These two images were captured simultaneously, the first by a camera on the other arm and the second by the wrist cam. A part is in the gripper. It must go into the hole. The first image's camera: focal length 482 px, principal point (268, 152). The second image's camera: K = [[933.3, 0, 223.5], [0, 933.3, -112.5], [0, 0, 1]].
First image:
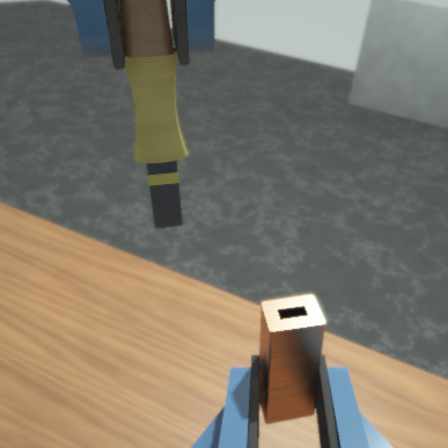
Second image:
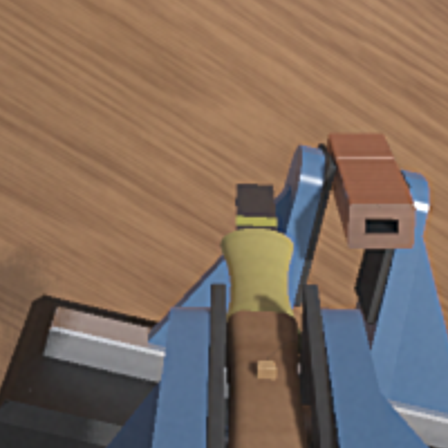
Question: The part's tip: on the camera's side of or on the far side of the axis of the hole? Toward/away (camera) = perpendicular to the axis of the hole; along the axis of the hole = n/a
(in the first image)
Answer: far side

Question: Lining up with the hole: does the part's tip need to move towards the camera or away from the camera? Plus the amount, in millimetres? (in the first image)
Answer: 10.4 mm towards

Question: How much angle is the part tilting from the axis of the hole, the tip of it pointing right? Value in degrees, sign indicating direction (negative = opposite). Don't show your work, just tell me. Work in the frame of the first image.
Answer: 2

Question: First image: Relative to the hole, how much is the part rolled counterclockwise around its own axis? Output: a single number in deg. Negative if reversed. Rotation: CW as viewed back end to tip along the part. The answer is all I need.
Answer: -1
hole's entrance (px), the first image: (292, 312)
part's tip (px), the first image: (168, 223)
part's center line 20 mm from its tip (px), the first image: (158, 134)
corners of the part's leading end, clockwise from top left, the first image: (154, 222), (182, 219), (183, 225), (154, 229)
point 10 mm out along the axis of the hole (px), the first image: (295, 273)
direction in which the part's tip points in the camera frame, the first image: [0.00, 0.90, 0.43]
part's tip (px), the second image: (254, 191)
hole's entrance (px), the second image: (381, 226)
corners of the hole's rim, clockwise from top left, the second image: (365, 218), (399, 219), (398, 233), (364, 233)
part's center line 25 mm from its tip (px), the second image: (258, 287)
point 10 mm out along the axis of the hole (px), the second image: (393, 259)
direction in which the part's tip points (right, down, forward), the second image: [0.01, -0.17, 0.99]
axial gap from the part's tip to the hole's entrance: 14.7 mm
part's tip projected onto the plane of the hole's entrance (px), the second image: (249, 147)
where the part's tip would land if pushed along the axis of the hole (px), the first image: (172, 280)
